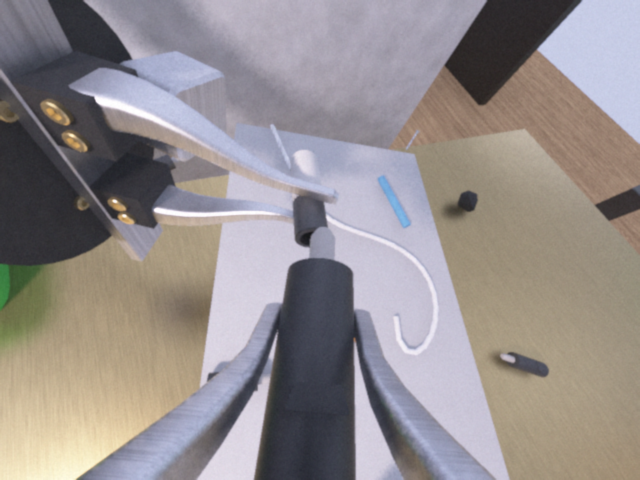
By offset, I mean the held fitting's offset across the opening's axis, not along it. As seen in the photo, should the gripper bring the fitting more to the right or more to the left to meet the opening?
It should bring it more to the left.

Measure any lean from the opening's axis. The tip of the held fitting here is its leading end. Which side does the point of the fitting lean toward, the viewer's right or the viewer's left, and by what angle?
The viewer's right, 10°

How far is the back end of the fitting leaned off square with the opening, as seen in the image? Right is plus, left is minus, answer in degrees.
-10°

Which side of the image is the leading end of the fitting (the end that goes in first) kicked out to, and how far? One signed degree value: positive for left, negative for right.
-10°

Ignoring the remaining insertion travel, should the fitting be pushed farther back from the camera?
Yes.

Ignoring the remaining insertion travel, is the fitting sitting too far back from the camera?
No.

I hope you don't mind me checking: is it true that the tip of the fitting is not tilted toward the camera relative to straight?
Yes

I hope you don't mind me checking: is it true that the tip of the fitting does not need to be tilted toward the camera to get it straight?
No

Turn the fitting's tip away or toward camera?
toward
